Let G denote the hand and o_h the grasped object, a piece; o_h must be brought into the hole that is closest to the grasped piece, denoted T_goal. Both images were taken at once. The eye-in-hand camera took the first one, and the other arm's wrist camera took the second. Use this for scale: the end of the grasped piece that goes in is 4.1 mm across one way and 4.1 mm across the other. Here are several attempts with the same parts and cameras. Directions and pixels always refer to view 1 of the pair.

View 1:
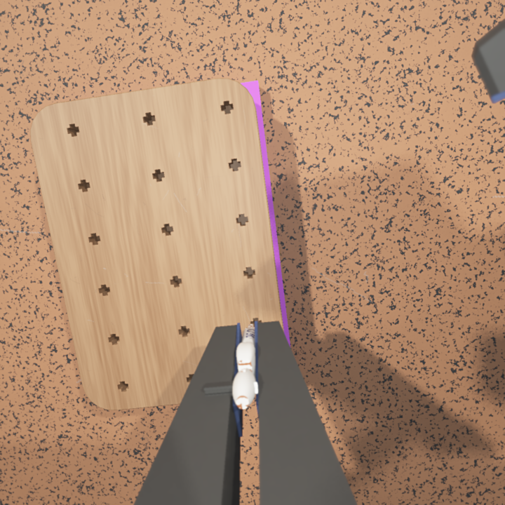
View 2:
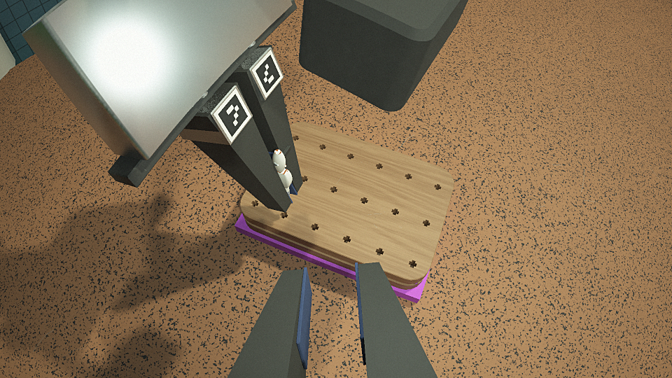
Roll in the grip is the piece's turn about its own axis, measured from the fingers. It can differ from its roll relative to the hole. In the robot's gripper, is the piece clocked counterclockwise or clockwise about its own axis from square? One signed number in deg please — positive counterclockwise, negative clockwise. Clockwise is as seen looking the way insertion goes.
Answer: 0.0
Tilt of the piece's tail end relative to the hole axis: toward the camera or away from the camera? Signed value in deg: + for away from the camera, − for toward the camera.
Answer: -2.4
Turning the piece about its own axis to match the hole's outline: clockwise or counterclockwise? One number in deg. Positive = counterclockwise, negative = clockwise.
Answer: 1.2
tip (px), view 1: (251, 328)
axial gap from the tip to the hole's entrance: 7.4 mm

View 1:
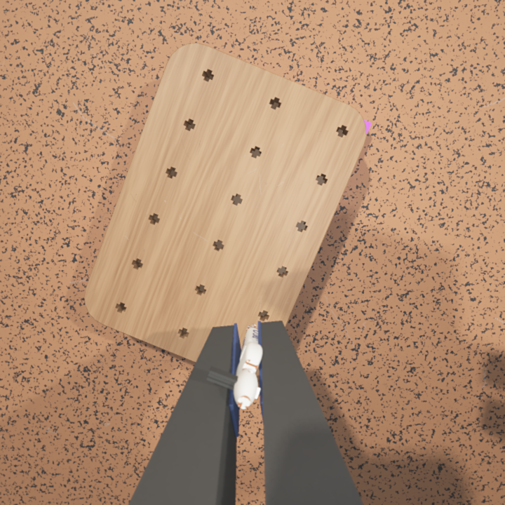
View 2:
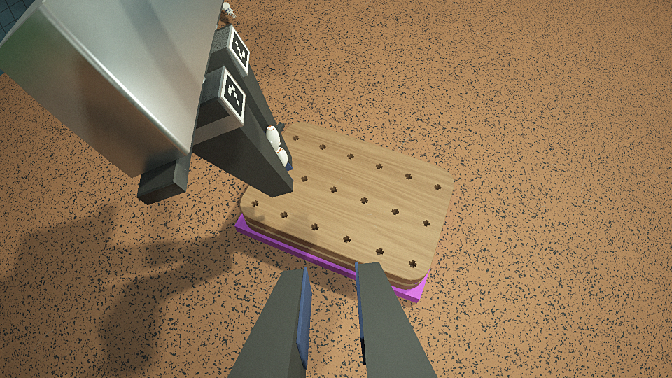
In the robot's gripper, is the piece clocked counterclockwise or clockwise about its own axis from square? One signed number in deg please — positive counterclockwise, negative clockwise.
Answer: -27.3
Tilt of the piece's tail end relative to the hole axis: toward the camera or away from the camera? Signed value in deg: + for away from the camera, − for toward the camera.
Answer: 0.0
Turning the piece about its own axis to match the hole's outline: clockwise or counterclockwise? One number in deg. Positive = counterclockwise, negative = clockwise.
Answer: -1.2
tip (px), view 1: (252, 328)
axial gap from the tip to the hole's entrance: 19.2 mm

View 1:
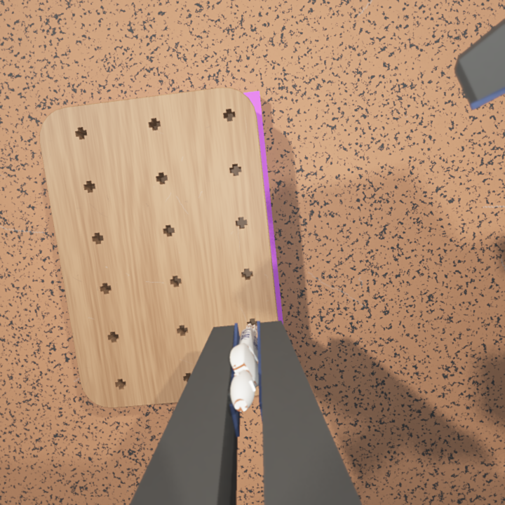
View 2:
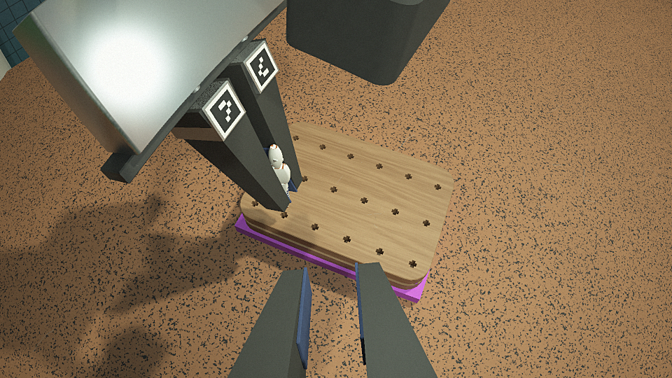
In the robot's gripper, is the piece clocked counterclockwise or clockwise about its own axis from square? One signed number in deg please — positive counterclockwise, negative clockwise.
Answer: 23.2
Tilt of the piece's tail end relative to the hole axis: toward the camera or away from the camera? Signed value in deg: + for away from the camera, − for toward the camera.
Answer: 0.6
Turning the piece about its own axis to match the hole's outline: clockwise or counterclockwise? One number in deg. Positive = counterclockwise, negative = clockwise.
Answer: -23.2
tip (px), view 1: (251, 328)
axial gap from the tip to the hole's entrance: 11.1 mm

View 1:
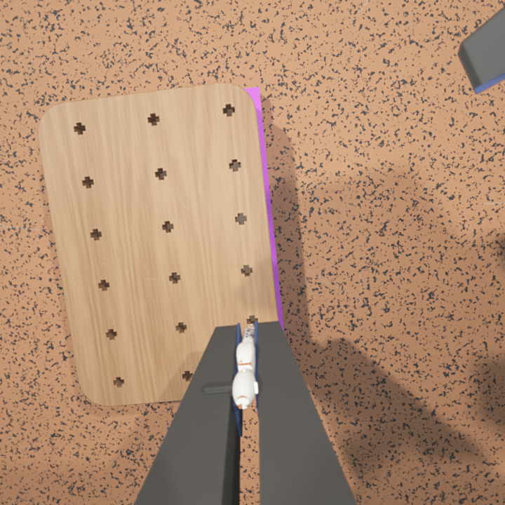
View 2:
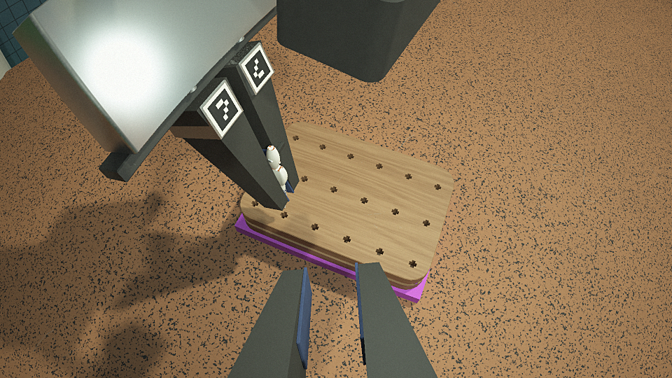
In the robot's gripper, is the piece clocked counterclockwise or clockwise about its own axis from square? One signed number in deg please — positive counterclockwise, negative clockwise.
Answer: 0.0
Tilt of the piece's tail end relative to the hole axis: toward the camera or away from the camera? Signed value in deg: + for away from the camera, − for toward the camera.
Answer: 0.0
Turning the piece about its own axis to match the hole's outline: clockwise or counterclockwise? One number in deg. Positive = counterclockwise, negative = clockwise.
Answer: 0.0
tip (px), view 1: (251, 328)
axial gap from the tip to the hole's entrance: 9.9 mm

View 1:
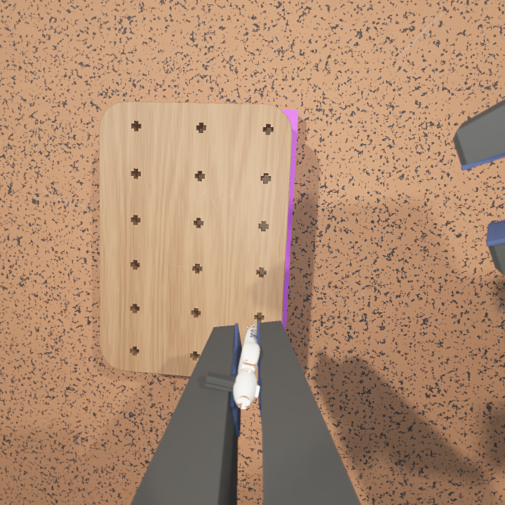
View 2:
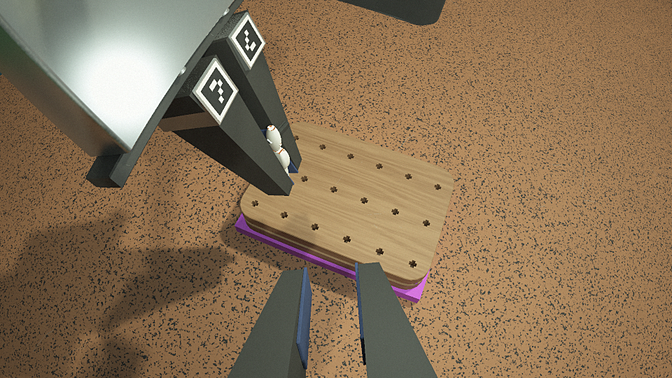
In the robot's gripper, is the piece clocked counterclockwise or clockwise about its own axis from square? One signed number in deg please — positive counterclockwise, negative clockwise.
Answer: -18.2
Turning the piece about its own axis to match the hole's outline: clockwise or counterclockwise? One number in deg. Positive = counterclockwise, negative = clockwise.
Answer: 9.5
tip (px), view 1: (252, 328)
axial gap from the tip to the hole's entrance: 28.1 mm

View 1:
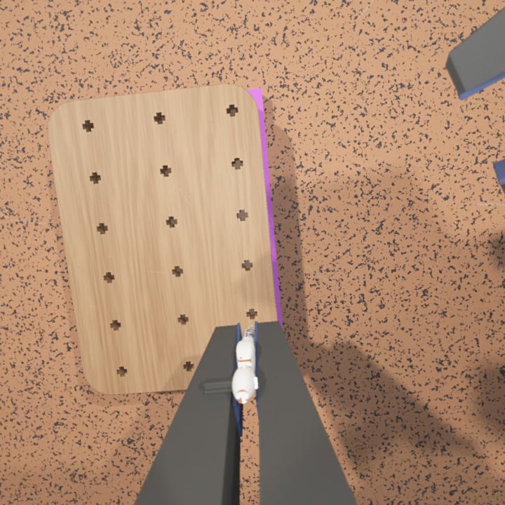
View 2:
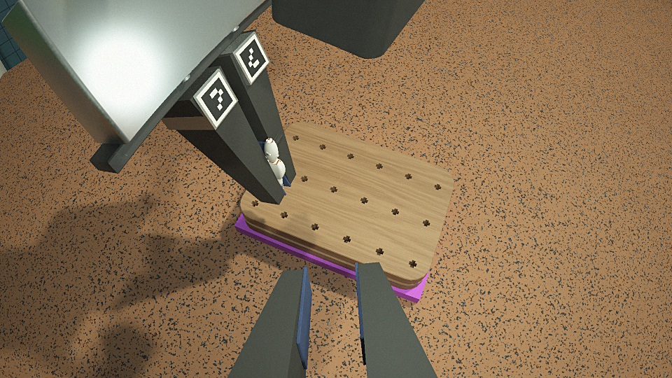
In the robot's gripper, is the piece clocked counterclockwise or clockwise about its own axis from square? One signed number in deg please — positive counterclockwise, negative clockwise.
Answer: 0.0
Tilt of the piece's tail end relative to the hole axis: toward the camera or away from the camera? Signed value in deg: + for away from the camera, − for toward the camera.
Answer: -2.1
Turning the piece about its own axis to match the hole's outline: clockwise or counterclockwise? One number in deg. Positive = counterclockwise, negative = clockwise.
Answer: -0.8
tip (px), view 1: (251, 330)
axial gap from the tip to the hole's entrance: 15.7 mm
